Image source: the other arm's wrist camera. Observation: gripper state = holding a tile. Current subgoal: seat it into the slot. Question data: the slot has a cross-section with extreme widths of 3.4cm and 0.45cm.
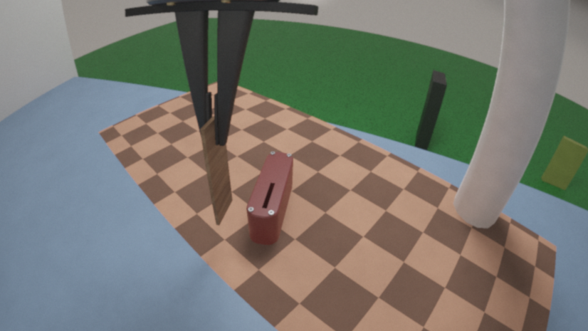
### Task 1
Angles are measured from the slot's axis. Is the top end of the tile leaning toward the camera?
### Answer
No

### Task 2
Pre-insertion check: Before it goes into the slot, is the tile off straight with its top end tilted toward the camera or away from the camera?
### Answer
Its top end is tilted 4° away from the camera.

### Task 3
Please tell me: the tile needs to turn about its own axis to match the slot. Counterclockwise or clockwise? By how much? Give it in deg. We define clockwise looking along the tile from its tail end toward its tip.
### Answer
1° counterclockwise

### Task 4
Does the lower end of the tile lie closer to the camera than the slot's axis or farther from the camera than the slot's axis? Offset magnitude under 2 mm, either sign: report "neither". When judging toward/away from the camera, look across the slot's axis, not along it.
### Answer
closer

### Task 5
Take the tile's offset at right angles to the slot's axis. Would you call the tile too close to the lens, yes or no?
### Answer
Yes

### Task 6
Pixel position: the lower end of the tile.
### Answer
(224, 212)

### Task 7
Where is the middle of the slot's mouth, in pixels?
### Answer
(268, 195)

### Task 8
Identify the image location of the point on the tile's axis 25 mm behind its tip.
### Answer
(221, 189)

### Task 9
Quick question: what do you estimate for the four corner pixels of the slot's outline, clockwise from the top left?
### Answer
(270, 182), (275, 183), (266, 208), (261, 207)

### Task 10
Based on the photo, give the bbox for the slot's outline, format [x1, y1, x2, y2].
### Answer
[261, 182, 275, 208]

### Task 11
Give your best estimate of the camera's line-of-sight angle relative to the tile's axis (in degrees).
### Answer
48

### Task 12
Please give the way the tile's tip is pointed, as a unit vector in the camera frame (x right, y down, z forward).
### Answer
[-0.02, 0.80, 0.60]

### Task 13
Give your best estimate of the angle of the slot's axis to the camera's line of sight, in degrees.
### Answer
46

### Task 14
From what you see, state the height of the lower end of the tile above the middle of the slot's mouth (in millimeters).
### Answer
1.2

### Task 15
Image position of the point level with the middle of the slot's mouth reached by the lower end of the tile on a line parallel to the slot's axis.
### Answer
(224, 213)

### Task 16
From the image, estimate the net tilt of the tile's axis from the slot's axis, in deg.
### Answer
4
